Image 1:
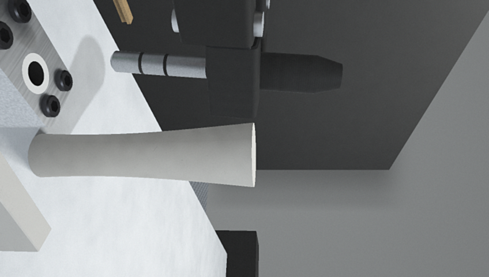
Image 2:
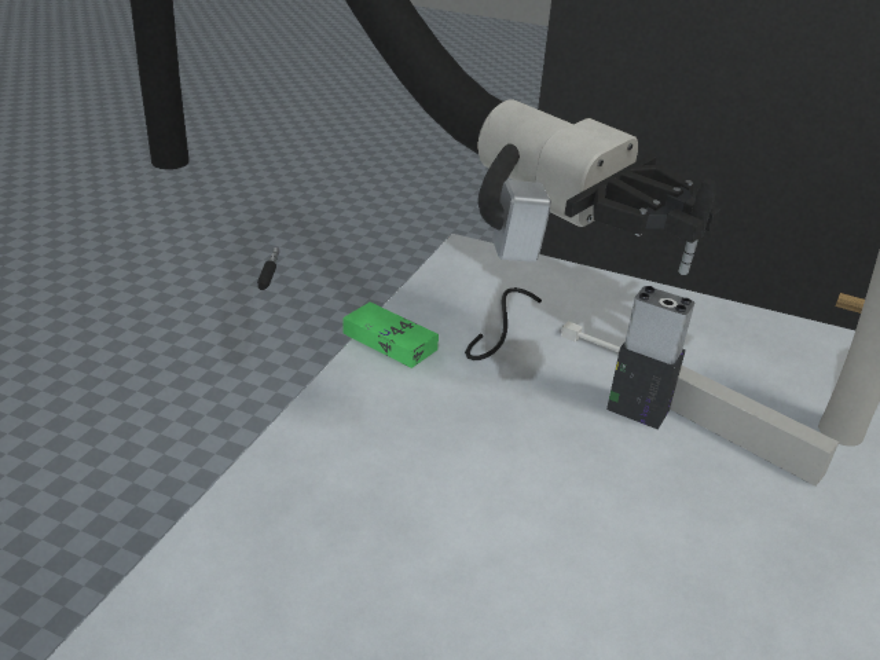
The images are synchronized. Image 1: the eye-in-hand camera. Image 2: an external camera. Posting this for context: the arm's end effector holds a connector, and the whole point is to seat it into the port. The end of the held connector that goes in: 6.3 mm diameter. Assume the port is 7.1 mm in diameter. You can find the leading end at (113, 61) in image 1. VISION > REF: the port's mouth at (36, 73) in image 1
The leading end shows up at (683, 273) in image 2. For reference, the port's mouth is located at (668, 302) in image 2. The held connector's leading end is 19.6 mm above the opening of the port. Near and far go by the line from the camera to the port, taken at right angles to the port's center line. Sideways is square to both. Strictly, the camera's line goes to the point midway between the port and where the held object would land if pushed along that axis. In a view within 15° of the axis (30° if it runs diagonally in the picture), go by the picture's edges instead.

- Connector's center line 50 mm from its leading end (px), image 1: (279, 72)
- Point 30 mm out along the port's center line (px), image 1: (137, 71)
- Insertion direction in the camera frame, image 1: [-1.00, 0.01, 0.09]
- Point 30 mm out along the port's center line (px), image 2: (678, 262)
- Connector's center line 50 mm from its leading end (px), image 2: (702, 206)
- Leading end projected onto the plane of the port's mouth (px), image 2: (676, 298)
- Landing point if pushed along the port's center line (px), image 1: (52, 62)

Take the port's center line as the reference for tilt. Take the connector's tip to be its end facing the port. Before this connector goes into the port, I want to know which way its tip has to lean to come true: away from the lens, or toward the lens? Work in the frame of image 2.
Toward the lens

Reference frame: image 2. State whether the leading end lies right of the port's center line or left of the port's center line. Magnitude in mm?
Right, 5 mm

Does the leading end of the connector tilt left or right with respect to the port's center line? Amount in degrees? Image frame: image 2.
Left, 2°

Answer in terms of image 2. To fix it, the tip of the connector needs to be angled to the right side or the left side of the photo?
It needs to be angled to the right side.

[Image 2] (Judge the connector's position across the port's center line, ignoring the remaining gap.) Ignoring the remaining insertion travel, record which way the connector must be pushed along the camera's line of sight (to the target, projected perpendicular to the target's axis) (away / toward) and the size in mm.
Toward, 8 mm

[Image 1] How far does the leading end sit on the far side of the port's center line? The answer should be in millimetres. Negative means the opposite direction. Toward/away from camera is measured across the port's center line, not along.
8

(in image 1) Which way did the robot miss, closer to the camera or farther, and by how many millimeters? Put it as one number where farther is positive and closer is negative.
+8 mm

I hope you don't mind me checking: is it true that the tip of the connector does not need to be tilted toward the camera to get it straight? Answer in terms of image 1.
No
